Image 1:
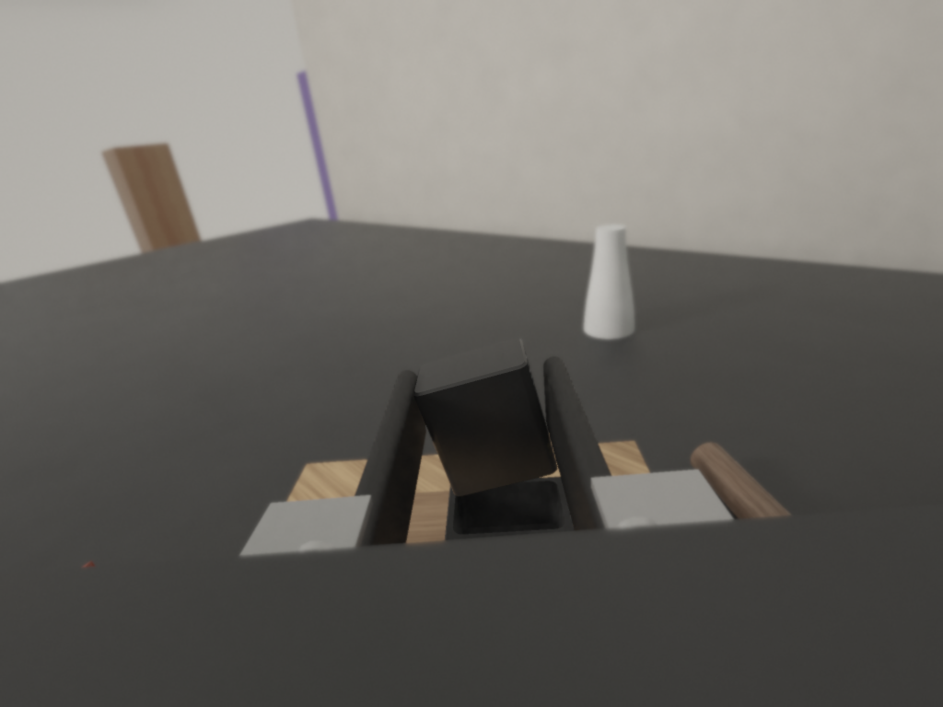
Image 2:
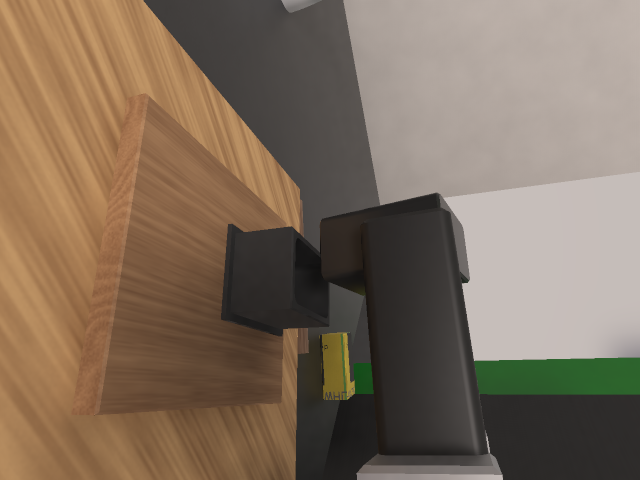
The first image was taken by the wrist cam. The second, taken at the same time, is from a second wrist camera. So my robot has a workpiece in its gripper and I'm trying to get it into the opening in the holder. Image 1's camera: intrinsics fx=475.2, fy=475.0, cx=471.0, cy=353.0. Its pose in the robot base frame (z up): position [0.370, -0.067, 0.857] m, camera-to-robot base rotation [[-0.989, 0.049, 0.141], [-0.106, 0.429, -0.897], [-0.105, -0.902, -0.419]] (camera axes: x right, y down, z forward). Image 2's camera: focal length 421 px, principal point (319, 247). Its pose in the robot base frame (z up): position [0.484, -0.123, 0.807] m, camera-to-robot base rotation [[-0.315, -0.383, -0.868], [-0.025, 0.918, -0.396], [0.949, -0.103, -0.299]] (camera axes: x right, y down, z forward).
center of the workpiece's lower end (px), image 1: (504, 465)
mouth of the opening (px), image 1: (507, 506)
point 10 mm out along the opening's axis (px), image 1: (504, 475)
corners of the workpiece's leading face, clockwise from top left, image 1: (458, 459), (548, 436), (556, 473), (456, 497)
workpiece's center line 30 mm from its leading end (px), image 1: (469, 366)
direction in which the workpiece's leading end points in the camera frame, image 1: [0.30, 0.87, 0.39]
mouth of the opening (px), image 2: (313, 280)
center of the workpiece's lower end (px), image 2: (342, 259)
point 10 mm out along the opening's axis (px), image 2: (348, 278)
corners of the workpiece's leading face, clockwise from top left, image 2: (319, 219), (360, 245), (363, 295), (320, 277)
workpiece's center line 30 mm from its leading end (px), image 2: (453, 240)
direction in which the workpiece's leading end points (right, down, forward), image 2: [-0.87, 0.17, 0.46]
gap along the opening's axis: 8.6 mm
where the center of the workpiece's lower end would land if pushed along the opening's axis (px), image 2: (313, 262)
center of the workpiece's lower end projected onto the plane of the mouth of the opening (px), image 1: (506, 491)
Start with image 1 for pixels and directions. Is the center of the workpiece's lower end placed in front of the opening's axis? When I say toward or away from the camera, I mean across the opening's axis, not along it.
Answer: no
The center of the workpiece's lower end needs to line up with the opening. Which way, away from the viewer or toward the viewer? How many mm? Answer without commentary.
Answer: toward, 5.3 mm
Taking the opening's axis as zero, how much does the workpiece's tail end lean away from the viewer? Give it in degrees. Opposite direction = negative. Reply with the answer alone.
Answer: 1
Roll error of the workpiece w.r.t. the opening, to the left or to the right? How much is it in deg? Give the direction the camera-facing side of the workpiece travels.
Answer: right, 1°
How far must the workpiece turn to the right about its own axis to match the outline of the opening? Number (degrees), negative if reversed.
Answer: -1
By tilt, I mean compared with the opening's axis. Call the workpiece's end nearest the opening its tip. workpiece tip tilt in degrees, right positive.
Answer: 11
